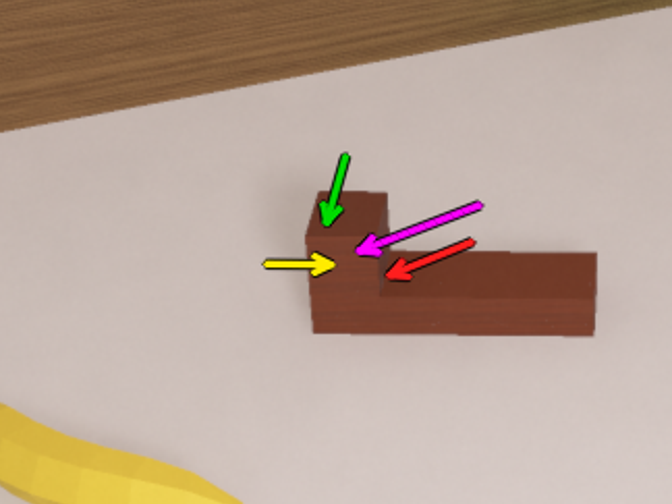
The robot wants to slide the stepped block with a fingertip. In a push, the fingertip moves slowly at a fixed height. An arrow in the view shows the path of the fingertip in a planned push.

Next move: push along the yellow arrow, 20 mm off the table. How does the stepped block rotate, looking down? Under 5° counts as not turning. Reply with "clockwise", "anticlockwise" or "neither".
neither
